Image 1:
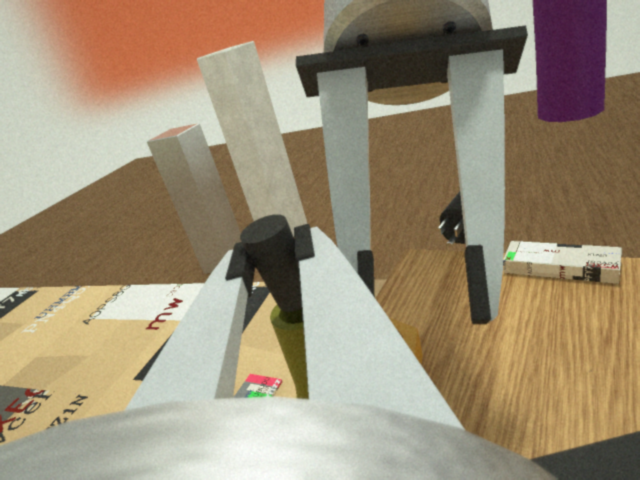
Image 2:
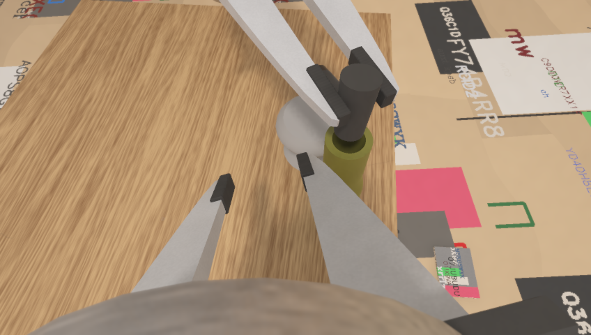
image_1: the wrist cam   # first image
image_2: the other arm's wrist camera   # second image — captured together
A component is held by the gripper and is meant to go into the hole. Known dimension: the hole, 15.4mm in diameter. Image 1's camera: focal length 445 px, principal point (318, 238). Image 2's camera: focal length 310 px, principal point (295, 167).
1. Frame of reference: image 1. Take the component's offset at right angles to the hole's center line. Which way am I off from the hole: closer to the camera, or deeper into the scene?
Closer to the camera.
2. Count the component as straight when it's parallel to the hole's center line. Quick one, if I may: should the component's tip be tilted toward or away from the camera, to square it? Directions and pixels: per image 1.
Toward
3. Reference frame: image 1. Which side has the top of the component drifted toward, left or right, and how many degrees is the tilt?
Left, 5.6°
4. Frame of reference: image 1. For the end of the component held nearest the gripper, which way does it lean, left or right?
left
